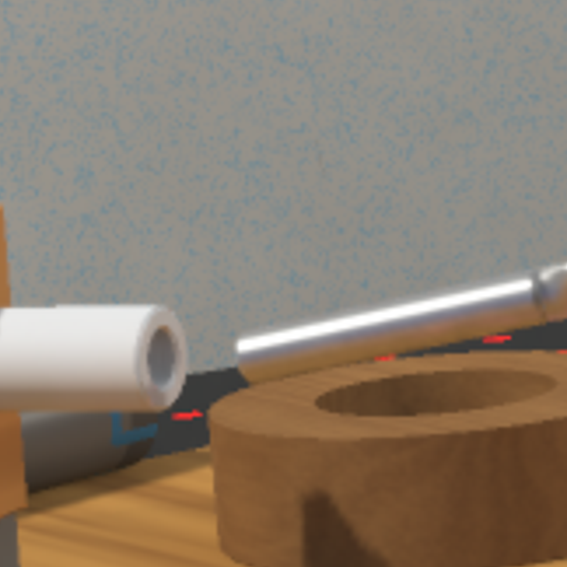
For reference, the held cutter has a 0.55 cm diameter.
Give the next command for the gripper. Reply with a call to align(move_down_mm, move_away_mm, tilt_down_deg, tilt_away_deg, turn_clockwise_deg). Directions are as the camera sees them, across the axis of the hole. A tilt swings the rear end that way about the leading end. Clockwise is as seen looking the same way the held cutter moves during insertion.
align(-0.1, -2.4, 11, -7, 0)
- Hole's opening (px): [163, 358]
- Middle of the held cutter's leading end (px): [244, 359]
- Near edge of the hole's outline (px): [149, 358]
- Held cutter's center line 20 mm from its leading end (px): [426, 319]
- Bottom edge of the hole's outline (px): [163, 387]
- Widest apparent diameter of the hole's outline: 58 px
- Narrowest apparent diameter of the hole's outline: 28 px
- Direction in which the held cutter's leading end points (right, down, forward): [-0.92, 0.25, 0.29]
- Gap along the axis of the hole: 8.1 mm
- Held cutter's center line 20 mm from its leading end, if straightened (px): [421, 358]
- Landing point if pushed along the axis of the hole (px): [175, 359]
